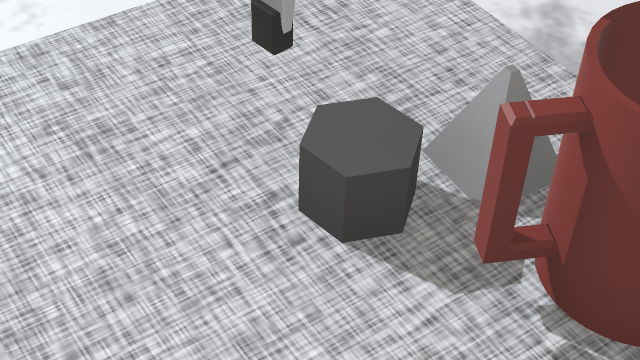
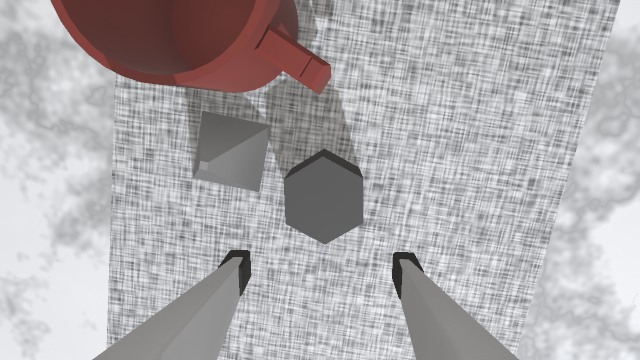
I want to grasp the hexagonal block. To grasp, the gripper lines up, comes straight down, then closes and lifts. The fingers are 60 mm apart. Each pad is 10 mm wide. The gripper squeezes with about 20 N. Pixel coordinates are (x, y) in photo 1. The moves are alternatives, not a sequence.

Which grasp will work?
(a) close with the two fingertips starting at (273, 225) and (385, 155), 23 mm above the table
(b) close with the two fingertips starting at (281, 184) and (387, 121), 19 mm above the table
(b)

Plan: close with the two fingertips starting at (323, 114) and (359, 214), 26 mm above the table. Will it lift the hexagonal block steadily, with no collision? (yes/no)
yes

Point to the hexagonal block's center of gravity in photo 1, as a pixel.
(359, 169)
